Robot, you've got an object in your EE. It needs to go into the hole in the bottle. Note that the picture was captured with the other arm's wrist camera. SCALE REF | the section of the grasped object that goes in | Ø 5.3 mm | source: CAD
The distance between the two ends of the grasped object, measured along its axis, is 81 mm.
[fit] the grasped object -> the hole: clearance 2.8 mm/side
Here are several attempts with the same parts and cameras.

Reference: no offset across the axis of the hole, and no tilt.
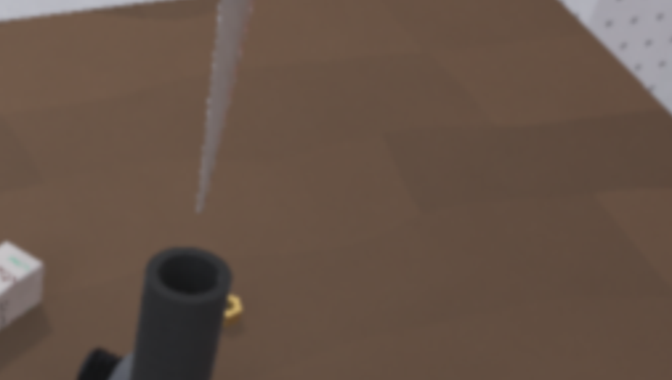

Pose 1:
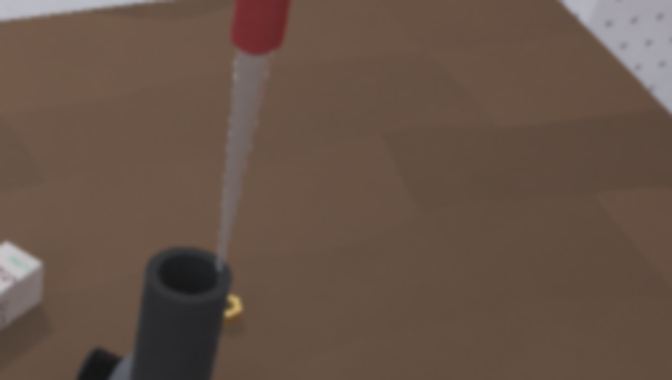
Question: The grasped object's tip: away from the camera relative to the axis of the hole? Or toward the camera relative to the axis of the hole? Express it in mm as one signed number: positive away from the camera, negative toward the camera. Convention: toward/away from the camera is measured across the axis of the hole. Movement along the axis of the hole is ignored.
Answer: -5
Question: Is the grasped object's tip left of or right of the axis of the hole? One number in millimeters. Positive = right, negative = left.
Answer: 5

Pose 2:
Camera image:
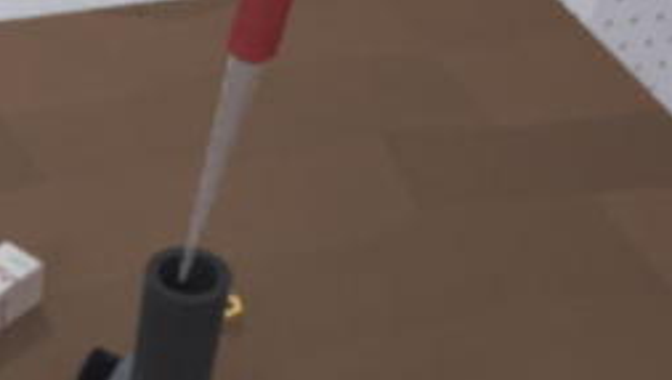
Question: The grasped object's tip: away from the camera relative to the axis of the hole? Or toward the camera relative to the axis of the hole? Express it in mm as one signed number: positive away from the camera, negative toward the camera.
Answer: -4
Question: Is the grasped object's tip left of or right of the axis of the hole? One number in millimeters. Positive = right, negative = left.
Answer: -1

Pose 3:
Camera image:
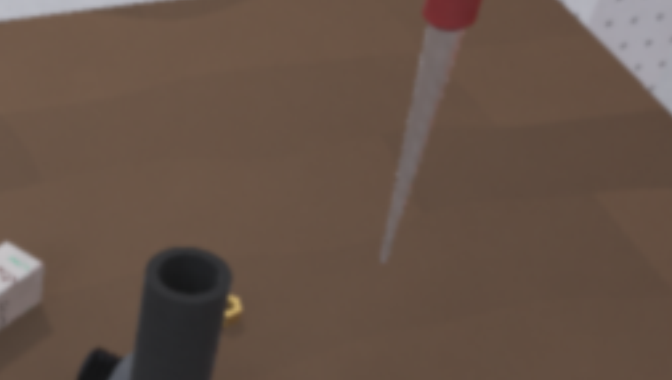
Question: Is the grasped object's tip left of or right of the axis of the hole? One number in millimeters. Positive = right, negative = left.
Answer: 31

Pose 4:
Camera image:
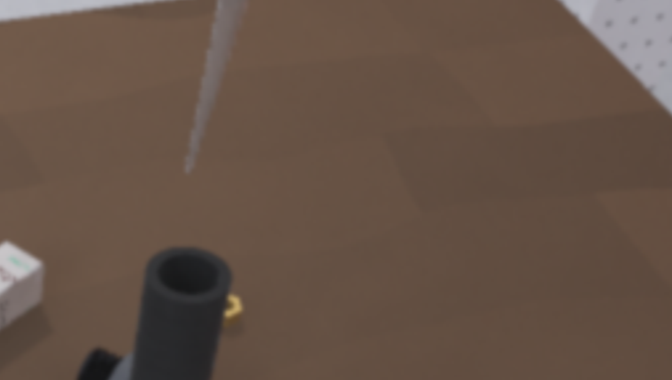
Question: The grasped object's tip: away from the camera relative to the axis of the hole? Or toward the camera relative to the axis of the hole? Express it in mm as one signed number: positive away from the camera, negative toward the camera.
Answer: -2
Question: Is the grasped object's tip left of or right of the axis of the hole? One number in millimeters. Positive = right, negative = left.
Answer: -3

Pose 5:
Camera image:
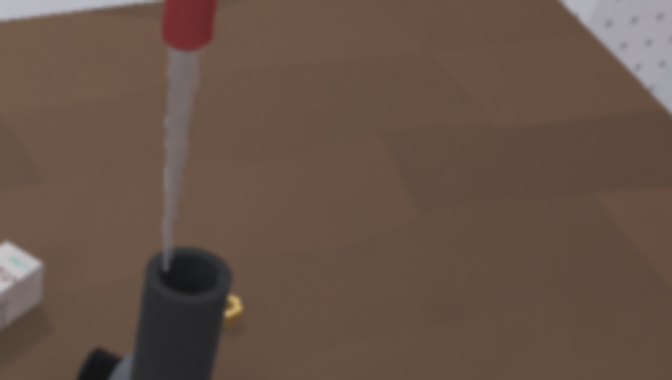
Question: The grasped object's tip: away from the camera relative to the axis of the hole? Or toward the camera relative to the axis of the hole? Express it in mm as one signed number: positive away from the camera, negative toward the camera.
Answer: -3
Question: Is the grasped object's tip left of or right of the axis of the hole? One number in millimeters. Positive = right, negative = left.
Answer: -4

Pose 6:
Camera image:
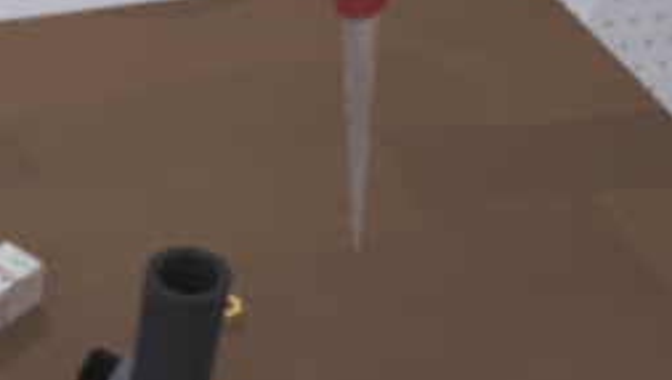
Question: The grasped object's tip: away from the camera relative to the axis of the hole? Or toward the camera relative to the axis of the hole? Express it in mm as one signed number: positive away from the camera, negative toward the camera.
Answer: 9
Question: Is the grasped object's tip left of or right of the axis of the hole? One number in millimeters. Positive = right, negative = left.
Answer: 27

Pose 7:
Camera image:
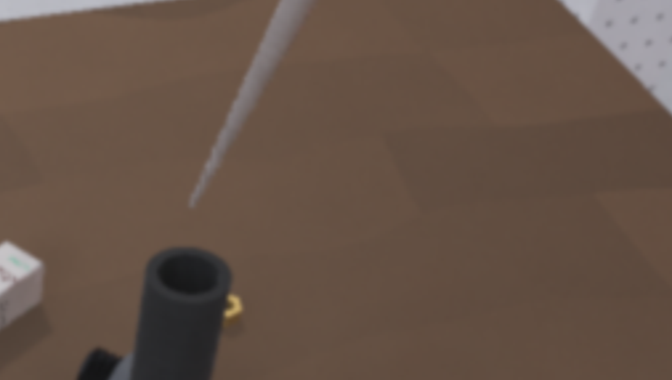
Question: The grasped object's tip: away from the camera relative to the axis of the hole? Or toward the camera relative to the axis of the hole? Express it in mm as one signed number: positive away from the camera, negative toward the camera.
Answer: 4
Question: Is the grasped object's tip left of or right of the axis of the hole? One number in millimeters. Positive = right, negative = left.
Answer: -2
